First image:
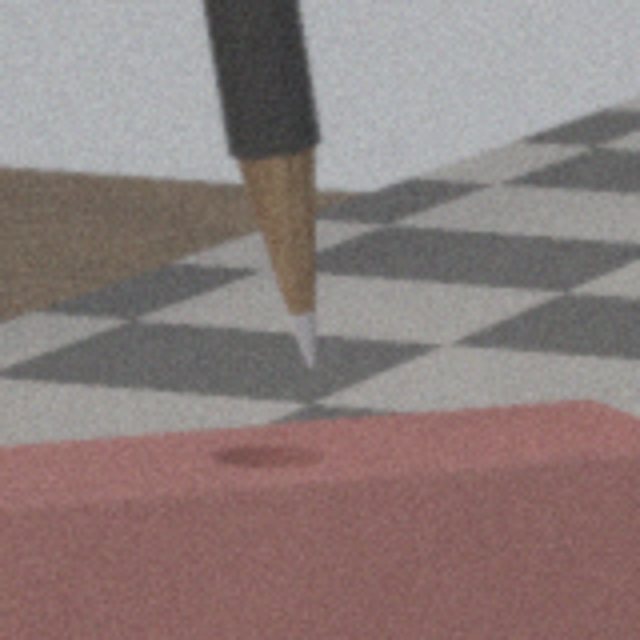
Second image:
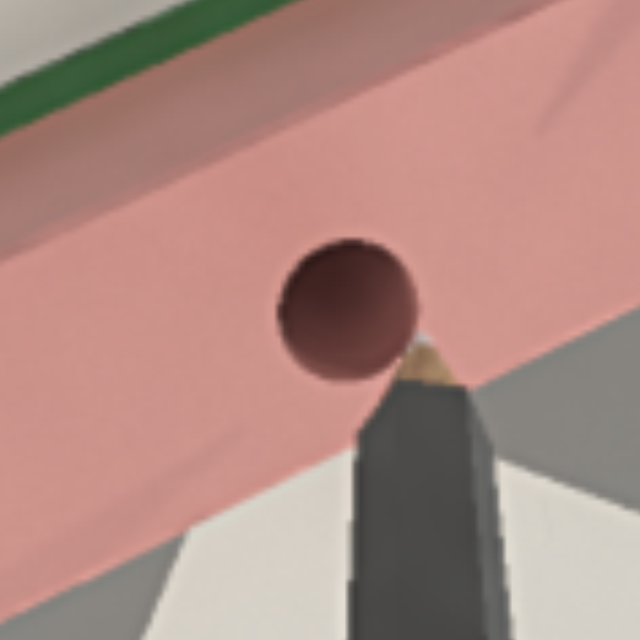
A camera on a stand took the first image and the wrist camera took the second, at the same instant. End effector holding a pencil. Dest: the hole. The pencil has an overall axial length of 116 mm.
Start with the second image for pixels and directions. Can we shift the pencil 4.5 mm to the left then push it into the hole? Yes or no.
No. Tilt the pencil's back end 9.7 degrees to the right and 2.4 degrees toward the top of the picture, pivoting on its leading end. Then make that move, and guide it straight in.
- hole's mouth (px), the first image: [269, 456]
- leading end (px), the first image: [311, 365]
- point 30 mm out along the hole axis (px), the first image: [271, 182]
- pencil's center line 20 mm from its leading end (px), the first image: [281, 185]
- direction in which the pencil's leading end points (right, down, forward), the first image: [0.13, 0.97, 0.21]
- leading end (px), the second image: [421, 338]
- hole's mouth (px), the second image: [348, 310]
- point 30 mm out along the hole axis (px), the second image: [409, 415]
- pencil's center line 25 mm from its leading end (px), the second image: [424, 447]
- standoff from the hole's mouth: 10.1 mm
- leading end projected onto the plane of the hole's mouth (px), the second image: [400, 306]
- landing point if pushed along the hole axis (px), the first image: [311, 456]
